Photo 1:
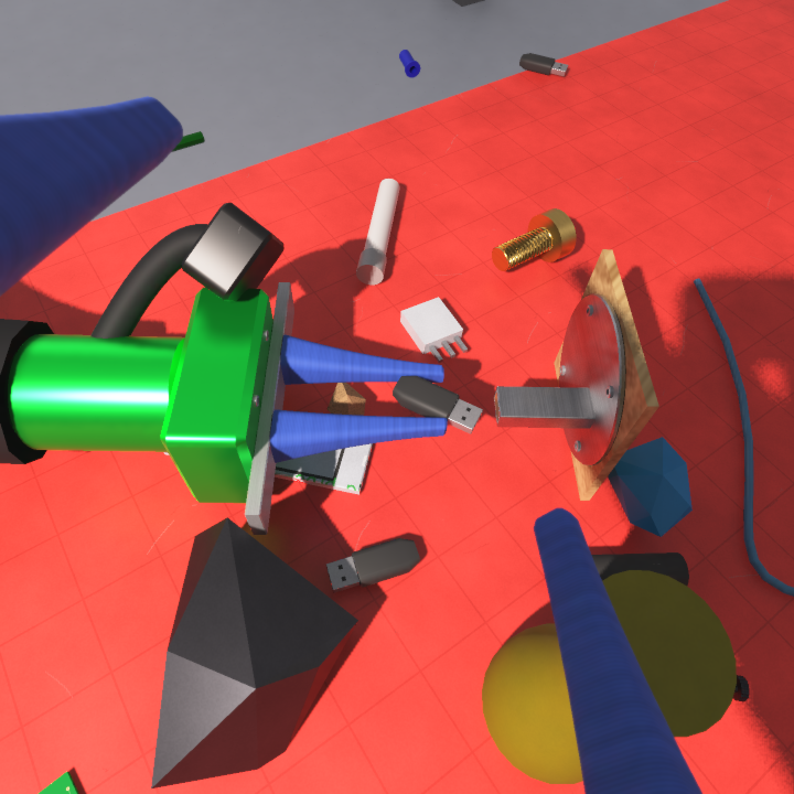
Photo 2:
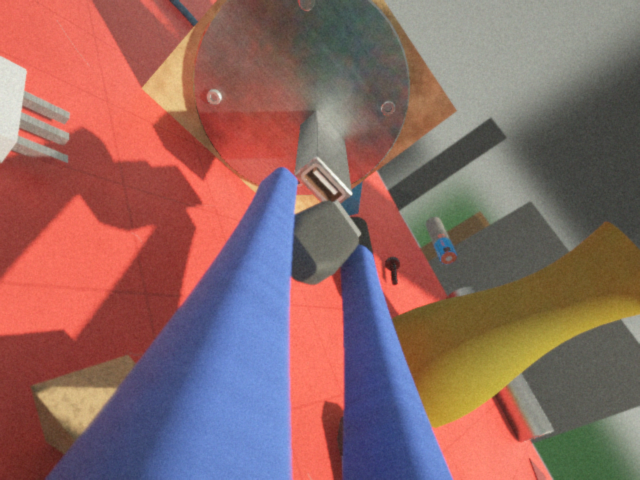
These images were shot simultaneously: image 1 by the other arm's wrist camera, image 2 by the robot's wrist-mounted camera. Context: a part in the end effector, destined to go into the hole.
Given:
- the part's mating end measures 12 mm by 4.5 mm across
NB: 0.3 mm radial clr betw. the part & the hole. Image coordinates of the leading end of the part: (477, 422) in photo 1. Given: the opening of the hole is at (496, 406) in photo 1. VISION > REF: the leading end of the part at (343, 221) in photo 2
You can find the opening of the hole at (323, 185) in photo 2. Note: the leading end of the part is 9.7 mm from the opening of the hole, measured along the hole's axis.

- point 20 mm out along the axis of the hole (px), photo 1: (452, 405)
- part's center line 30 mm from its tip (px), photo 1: (416, 394)
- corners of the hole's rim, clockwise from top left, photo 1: (496, 391), (499, 415), (497, 421), (494, 398)
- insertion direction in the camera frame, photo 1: [1.00, 0.02, 0.04]
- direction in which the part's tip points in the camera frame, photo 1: [0.89, 0.41, -0.22]
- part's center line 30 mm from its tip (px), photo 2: (310, 245)
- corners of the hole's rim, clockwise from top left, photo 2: (303, 176), (316, 165), (343, 194), (330, 204)
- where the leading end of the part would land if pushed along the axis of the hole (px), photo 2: (342, 203)
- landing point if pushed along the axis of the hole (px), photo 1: (498, 422)

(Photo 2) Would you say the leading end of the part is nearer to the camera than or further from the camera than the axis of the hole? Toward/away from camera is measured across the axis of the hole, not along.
further

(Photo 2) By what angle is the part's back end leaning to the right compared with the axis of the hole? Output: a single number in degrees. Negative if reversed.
-16

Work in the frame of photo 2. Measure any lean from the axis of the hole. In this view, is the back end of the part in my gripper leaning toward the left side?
Yes

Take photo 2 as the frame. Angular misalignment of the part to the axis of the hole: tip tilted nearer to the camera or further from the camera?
further

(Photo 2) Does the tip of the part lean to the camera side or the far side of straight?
It leans to the far side, by 23°.

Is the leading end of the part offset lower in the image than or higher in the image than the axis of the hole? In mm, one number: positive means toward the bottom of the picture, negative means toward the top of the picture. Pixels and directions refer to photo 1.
7.1

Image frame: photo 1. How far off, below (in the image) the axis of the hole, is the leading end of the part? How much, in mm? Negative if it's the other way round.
7.1
